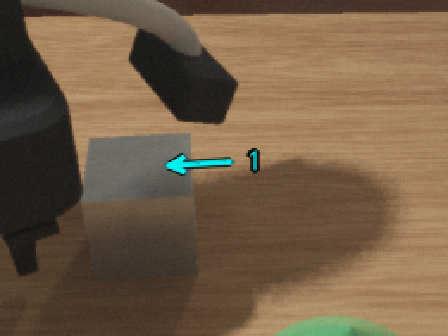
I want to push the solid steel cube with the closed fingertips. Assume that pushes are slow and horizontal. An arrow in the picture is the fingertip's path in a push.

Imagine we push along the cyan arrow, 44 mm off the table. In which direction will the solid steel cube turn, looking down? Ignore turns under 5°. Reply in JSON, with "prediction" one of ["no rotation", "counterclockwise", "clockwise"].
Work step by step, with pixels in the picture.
The push goes from [229, 161] to [169, 165].
In the picture, it goes mostly left.
The center of mass is at [143, 205]. Projected to the push's height, it's at [140, 179].
The push's line passes above the center of mass.
Pushing left, above the center of mass, turns it counterclockwise.
Answer: {"prediction": "counterclockwise"}
